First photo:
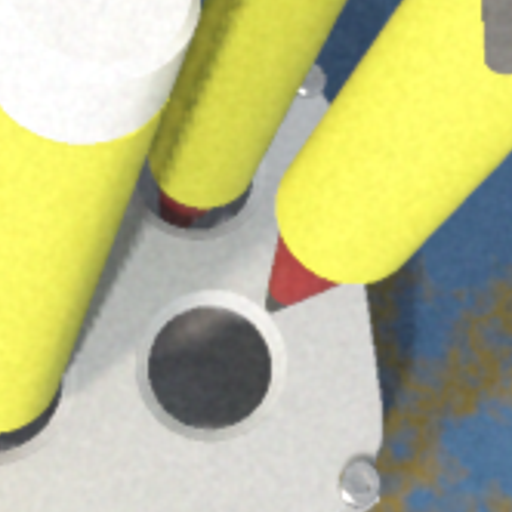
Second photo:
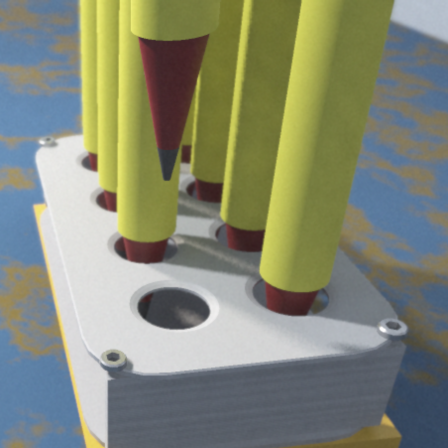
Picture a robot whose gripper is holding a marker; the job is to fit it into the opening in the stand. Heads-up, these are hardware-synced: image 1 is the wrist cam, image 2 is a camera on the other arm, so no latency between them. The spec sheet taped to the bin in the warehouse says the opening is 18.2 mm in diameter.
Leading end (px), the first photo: (270, 306)
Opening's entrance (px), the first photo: (212, 363)
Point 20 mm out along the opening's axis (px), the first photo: (241, 318)
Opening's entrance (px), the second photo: (173, 304)
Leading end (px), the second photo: (166, 179)
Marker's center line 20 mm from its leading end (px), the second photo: (170, 91)
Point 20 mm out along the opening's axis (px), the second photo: (178, 236)
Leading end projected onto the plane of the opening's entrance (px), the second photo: (159, 306)
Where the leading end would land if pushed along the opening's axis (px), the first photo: (216, 389)
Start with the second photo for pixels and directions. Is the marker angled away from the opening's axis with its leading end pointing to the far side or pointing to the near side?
Far side
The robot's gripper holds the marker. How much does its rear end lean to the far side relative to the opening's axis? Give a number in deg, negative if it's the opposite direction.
-2.4
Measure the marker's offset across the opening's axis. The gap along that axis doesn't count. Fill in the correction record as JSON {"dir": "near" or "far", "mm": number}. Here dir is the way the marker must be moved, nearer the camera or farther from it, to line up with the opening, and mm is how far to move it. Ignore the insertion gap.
{"dir": "far", "mm": 1}
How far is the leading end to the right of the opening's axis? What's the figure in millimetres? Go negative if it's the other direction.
-3
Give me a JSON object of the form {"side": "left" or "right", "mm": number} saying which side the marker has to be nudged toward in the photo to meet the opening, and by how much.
{"side": "right", "mm": 3}
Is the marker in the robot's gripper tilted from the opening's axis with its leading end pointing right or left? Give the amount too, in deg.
0.5° right
